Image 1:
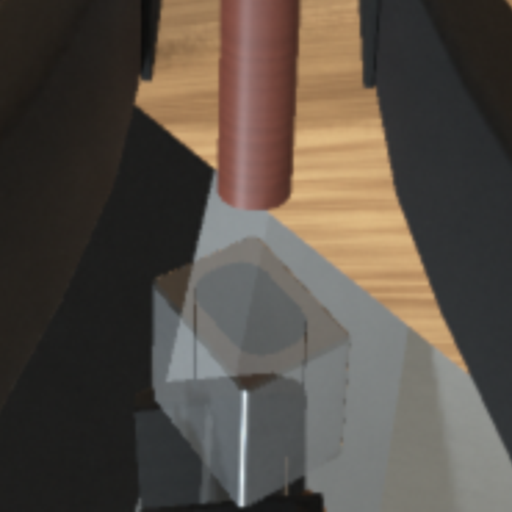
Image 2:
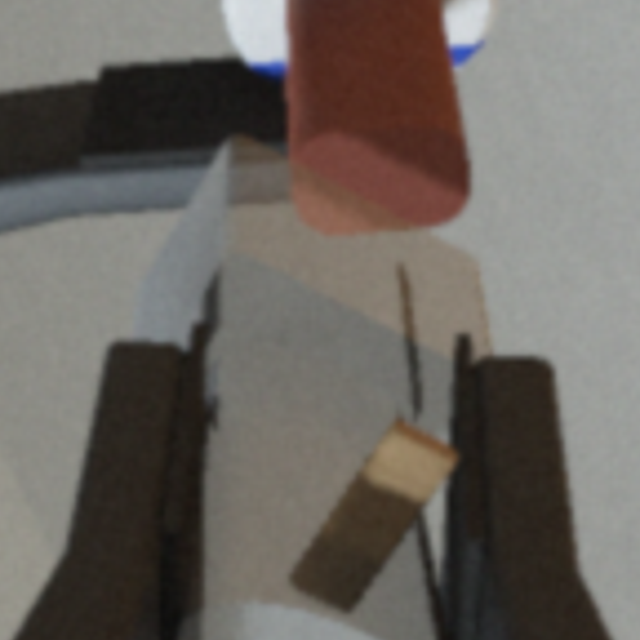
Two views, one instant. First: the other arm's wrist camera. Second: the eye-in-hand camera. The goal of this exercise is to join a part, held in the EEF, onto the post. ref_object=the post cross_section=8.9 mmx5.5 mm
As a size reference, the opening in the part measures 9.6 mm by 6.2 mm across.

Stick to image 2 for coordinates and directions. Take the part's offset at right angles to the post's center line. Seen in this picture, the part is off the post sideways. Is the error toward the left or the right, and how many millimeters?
Toward the left, 3.9 mm

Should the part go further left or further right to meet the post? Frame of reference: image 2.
right

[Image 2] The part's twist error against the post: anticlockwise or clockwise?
The twist error is clockwise.

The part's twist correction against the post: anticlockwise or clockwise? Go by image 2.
The twist correction is anticlockwise.

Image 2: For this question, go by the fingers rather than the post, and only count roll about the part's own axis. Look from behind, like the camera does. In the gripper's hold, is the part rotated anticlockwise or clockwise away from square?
It's rotated clockwise by 28 degrees.

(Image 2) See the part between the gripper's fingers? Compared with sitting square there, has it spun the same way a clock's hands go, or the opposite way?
It has spun the same way as a clock's hands, by 28°.
